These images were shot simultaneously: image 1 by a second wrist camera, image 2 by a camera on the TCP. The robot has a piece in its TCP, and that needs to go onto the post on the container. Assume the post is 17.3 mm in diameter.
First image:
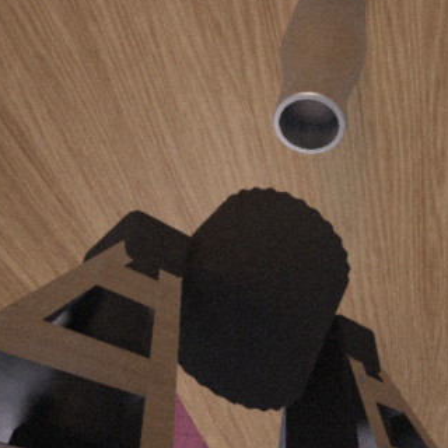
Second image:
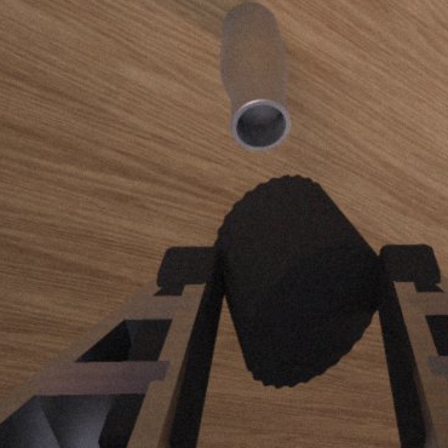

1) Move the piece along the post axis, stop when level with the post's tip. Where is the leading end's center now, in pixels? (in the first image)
[304, 126]

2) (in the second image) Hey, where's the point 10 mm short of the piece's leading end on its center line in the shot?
[297, 272]

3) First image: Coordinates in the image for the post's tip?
[308, 125]

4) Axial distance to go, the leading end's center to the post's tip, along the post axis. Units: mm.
36.9 mm

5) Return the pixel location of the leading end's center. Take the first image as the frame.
[278, 250]

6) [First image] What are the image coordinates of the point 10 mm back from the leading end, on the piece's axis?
[249, 294]

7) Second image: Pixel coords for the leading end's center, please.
[275, 232]

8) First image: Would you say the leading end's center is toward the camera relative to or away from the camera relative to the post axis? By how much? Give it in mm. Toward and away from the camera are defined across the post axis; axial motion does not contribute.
Away, 0.6 mm

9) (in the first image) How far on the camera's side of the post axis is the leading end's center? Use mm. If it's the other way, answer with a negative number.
-0.6

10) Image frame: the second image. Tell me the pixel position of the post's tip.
[261, 126]

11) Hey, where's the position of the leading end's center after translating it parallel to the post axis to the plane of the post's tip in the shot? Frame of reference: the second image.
[262, 123]

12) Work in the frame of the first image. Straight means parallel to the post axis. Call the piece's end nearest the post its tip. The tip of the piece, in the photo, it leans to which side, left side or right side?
right

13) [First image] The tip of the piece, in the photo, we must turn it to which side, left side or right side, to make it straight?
left

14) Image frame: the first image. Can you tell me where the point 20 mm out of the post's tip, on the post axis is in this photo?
[297, 181]

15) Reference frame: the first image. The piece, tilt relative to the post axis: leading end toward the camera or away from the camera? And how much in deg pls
Away, 4.9°

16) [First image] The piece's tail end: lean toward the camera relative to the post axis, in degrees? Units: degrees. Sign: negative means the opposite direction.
4.9

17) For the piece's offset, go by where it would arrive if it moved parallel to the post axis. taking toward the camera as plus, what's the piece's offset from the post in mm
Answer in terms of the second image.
+1.0 mm

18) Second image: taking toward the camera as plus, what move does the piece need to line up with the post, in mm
-1.0 mm

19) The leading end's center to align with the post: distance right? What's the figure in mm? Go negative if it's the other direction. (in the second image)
-0.4
